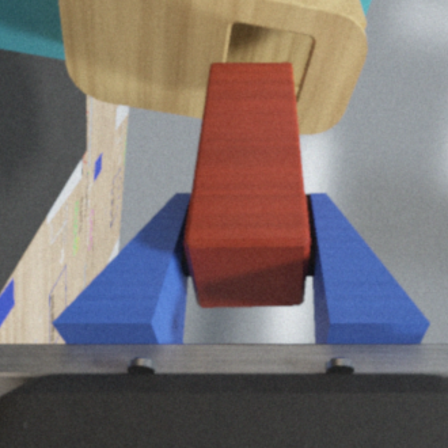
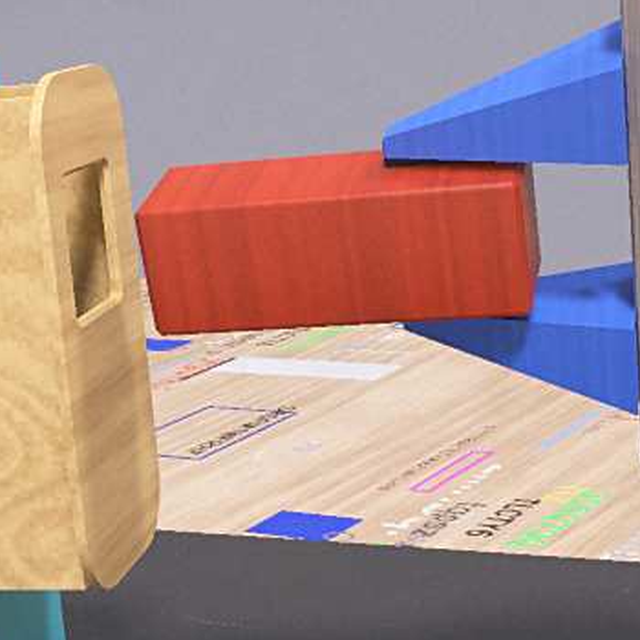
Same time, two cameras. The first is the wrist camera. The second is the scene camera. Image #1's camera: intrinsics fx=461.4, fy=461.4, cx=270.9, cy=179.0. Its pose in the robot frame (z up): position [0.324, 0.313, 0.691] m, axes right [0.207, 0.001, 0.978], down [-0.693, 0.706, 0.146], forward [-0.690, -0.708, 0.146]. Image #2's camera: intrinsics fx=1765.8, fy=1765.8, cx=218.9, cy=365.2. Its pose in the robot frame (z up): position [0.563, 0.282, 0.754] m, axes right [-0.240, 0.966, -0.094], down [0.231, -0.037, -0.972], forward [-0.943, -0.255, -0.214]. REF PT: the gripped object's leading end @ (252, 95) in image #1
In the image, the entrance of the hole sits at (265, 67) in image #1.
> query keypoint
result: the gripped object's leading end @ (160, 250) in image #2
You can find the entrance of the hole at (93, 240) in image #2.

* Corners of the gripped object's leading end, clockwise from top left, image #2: (165, 173), (185, 283), (155, 330), (133, 215)
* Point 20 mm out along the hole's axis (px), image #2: (192, 234)
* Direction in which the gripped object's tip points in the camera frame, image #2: [-0.96, 0.05, 0.27]
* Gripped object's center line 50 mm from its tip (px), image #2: (415, 232)

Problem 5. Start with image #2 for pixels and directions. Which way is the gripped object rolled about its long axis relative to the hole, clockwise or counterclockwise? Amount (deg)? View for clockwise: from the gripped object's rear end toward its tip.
Counterclockwise, 11.9 degrees

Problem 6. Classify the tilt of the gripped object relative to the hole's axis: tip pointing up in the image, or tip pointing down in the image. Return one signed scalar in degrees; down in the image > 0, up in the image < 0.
0.8
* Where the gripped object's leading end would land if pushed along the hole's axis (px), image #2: (102, 254)
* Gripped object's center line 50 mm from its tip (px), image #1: (250, 207)
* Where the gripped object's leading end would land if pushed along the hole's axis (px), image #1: (253, 75)
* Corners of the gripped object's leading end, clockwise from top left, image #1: (213, 64), (288, 63), (286, 123), (219, 124)

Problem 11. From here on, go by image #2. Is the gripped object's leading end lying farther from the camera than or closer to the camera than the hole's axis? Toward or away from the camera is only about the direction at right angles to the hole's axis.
Farther

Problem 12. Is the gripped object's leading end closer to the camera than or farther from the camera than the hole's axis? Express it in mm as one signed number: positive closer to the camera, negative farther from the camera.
-5
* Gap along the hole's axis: 12 mm
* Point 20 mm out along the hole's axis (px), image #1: (264, 100)
